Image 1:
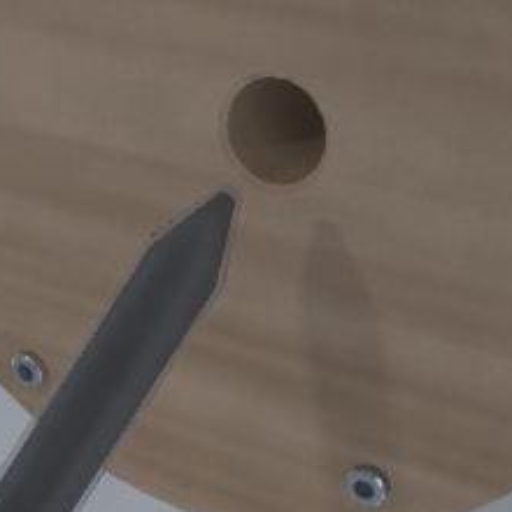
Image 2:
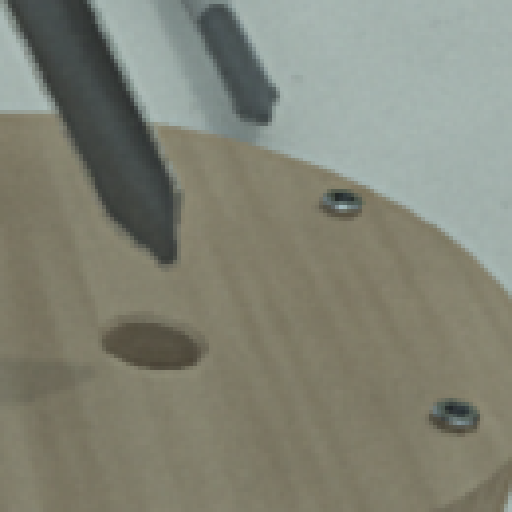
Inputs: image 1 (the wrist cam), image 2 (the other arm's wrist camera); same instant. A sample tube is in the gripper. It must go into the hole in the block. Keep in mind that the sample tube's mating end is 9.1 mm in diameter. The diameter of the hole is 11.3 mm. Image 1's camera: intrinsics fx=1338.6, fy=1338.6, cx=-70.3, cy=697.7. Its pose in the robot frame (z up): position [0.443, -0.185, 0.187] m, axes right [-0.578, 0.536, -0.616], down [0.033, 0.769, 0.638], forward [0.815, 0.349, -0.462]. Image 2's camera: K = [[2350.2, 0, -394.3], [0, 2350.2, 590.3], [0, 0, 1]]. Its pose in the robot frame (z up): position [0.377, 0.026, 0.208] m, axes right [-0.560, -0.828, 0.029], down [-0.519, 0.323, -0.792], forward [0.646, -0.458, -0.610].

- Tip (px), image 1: (231, 190)
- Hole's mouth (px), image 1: (271, 135)
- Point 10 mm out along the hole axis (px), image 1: (222, 179)
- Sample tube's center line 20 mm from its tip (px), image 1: (121, 362)
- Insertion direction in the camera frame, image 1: [0.62, -0.64, 0.46]
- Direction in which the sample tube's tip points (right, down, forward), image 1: [0.54, -0.84, -0.04]
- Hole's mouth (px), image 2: (152, 341)
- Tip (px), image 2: (171, 265)
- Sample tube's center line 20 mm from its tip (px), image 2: (102, 118)
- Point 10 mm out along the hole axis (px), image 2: (167, 266)
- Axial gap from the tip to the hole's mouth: 11.3 mm
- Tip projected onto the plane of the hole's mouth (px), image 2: (154, 349)
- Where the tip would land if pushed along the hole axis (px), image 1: (287, 140)

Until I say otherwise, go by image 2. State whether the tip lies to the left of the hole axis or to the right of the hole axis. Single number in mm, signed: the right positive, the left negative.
0.4

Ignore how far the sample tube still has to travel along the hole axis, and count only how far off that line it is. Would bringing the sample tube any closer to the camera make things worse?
Yes

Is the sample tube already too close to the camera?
Yes

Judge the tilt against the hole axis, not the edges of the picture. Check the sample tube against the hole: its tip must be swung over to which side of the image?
Left

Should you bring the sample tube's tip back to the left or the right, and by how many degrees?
The left, 32°
